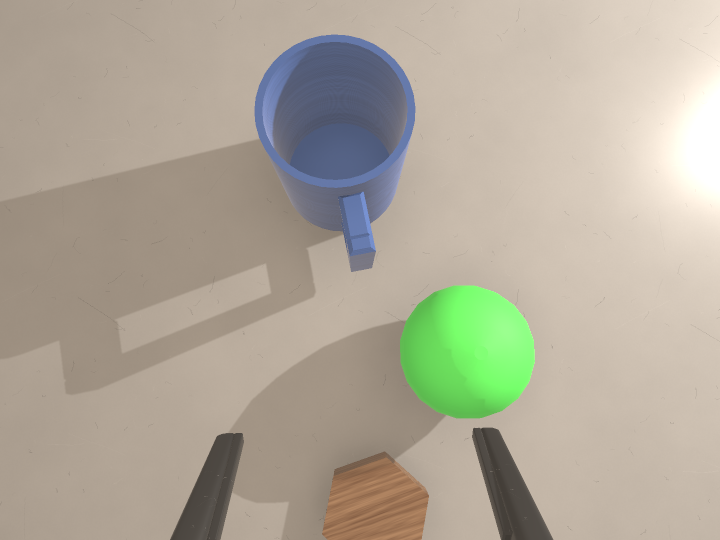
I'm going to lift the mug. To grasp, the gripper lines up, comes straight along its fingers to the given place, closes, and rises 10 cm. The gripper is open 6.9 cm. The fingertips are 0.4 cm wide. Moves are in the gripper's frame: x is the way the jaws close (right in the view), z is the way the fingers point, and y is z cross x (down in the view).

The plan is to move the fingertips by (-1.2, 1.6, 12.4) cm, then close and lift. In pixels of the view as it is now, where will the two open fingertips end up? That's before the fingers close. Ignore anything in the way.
(268, 284) and (398, 281)

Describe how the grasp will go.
The fingers miss it, and close on air.
